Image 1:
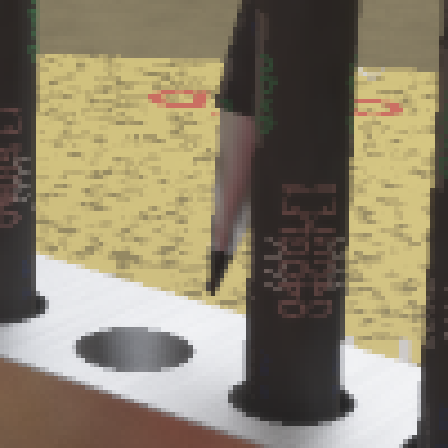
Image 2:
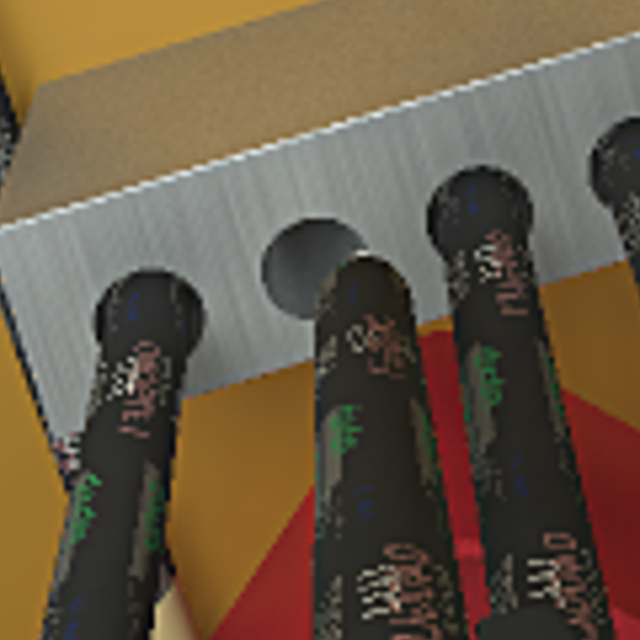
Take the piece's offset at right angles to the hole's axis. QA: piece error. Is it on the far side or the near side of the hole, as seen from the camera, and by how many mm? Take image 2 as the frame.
Near side, 7.6 mm
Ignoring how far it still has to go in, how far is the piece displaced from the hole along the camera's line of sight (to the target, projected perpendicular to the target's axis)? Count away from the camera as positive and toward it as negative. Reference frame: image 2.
-7.6 mm
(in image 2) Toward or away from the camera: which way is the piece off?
Toward the camera
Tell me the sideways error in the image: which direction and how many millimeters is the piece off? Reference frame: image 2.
Right, 6.1 mm
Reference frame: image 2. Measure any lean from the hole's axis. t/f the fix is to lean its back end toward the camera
false
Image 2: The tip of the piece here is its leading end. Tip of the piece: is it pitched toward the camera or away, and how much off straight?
Away, 17°
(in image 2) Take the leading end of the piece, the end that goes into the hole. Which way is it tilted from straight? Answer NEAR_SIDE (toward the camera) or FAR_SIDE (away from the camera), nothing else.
FAR_SIDE
